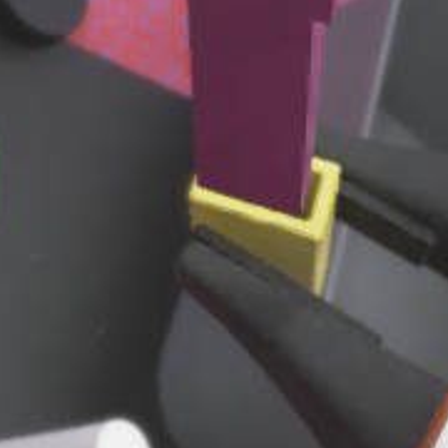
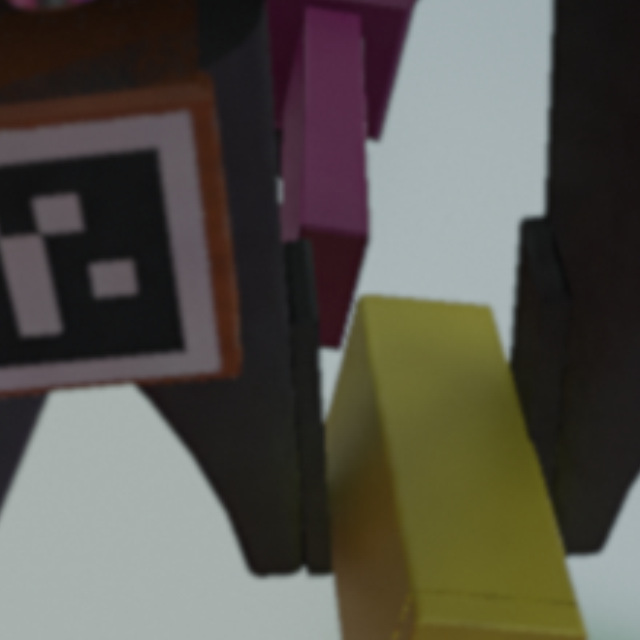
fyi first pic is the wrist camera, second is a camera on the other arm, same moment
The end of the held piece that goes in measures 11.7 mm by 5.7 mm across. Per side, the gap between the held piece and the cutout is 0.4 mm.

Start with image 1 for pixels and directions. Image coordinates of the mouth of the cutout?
[264, 180]
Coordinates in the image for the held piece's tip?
[253, 181]
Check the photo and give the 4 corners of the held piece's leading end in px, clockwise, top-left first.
[210, 146], [312, 174], [300, 219], [196, 188]
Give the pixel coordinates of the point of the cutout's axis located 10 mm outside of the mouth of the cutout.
[265, 145]
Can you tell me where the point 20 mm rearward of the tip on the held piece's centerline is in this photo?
[255, 83]
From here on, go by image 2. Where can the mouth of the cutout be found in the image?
[400, 382]
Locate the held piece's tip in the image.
[321, 291]
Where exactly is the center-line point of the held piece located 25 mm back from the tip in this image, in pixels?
[321, 148]
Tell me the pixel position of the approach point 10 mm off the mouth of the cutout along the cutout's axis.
[385, 306]
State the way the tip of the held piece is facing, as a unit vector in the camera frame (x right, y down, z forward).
[-0.12, 0.65, -0.75]
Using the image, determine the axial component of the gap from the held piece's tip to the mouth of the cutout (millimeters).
11.1
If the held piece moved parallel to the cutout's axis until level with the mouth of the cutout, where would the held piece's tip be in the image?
[334, 374]
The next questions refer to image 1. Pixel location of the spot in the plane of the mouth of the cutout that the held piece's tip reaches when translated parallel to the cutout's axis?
[253, 219]
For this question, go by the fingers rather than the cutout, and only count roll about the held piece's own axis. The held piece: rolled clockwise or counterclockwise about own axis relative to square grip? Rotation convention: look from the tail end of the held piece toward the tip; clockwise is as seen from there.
Clockwise
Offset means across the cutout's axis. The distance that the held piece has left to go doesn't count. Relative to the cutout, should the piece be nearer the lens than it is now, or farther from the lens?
Farther
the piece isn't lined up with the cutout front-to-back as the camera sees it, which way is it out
forward, toward the camera
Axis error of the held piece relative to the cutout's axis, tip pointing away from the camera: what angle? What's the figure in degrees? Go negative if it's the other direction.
-5
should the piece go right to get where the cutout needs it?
yes
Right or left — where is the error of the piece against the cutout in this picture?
Left
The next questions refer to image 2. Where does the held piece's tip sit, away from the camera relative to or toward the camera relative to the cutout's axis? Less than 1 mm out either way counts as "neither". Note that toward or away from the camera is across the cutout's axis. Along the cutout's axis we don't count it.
Toward
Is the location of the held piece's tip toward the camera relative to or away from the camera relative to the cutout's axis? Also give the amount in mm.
1.9 mm toward
